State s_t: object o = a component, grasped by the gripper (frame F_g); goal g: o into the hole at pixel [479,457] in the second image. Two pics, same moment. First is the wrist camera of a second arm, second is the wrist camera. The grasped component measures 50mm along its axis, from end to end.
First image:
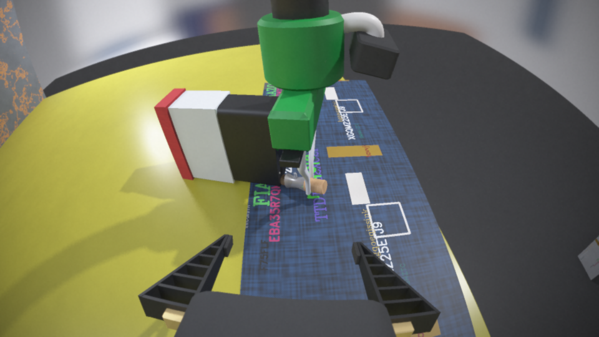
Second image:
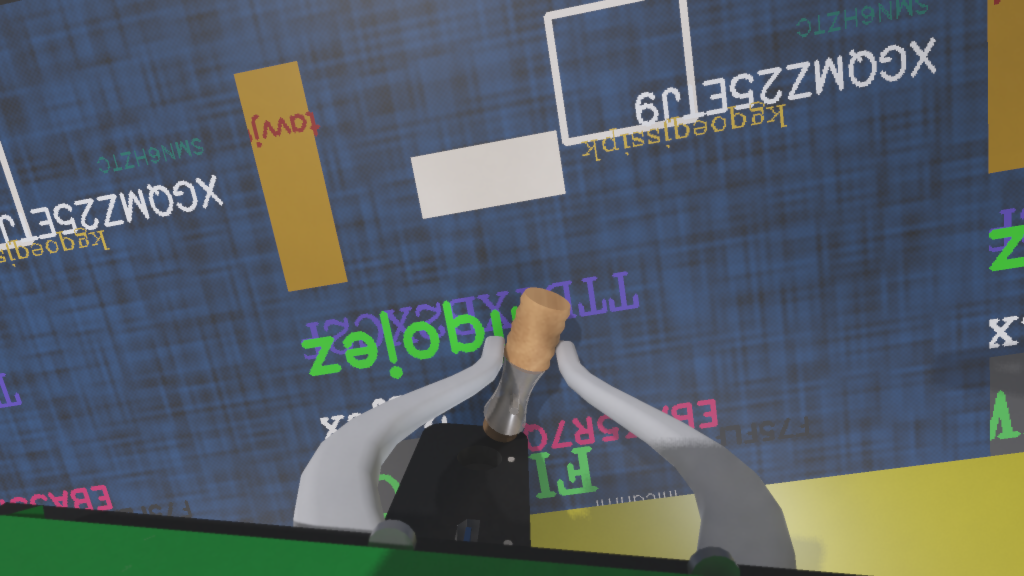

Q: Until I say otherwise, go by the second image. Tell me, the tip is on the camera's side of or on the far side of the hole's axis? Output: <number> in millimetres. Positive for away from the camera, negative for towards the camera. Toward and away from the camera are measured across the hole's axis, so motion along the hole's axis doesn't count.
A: 14.3
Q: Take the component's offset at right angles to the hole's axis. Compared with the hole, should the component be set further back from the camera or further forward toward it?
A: Further forward
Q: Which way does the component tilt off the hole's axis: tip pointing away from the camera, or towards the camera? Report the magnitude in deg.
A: 11° away
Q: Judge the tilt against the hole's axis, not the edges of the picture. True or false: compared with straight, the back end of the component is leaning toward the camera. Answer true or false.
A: true
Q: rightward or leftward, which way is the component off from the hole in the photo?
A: rightward
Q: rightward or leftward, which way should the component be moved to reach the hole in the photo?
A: leftward
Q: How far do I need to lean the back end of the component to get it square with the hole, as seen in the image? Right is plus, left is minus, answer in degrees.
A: -14°
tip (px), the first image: (283, 179)
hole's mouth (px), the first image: (281, 166)
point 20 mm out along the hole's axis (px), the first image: (299, 168)
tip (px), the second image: (499, 429)
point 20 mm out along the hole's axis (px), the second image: (483, 396)
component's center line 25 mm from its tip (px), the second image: (521, 368)
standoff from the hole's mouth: 1.9 mm
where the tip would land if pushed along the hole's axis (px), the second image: (499, 435)
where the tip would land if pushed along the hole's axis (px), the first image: (281, 179)
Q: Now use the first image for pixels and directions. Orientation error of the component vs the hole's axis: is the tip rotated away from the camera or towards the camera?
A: away
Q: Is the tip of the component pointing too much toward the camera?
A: No
